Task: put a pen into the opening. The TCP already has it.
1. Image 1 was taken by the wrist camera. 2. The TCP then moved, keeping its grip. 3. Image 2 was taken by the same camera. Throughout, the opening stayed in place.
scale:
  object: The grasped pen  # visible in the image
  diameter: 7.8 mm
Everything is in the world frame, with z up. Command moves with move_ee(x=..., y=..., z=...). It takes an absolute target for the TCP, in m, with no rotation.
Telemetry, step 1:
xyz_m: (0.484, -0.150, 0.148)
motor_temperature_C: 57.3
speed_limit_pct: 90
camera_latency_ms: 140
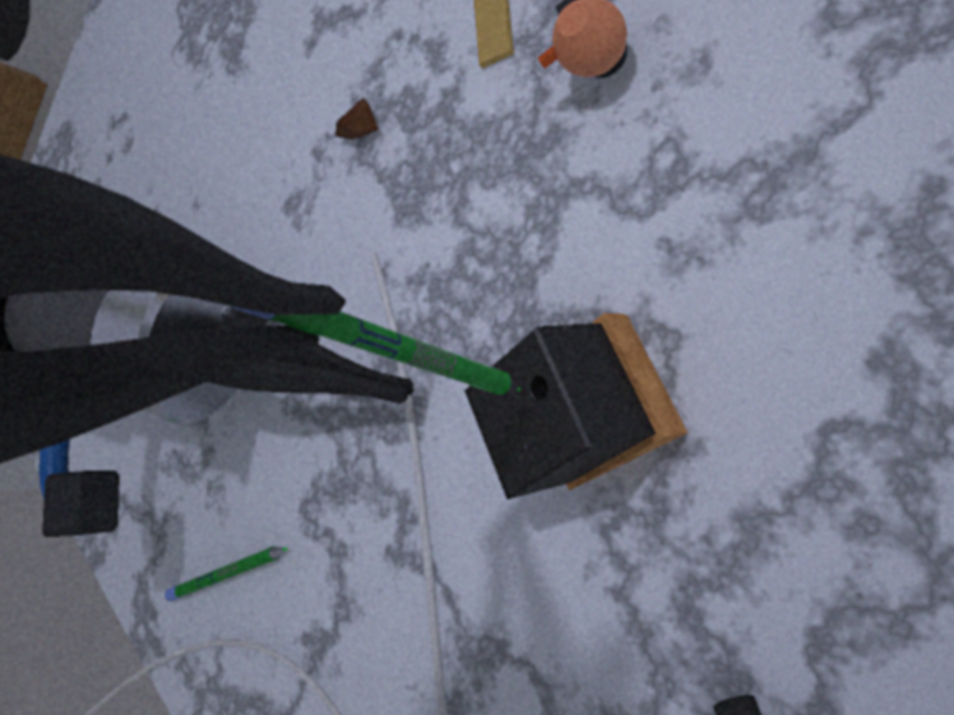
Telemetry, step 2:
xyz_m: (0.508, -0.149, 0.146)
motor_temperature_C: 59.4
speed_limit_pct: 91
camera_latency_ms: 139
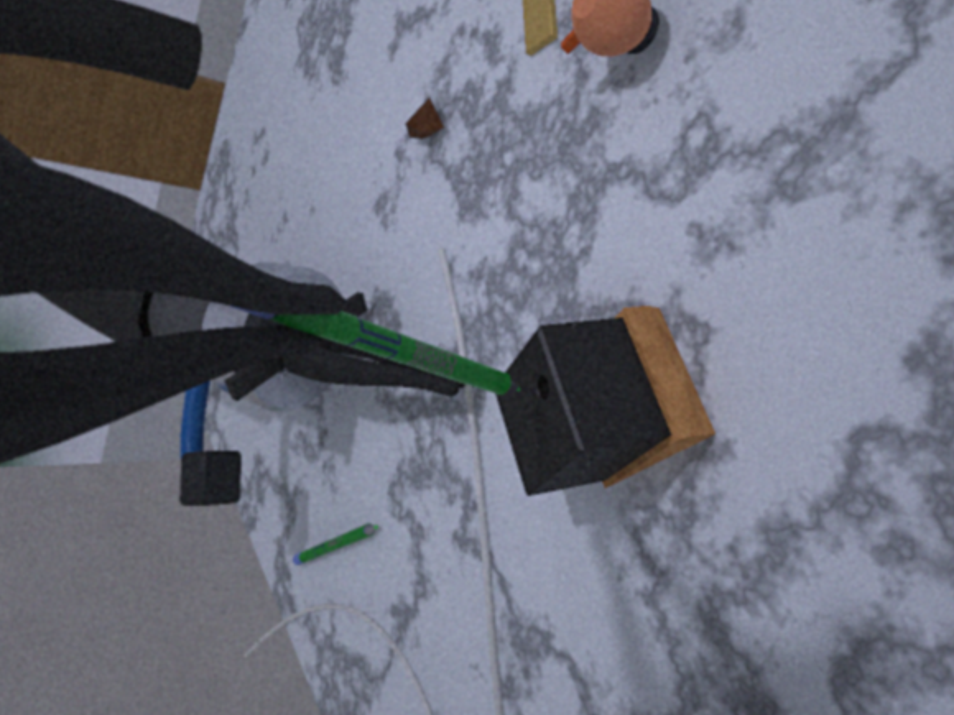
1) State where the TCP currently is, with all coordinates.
(0.508, -0.149, 0.146)
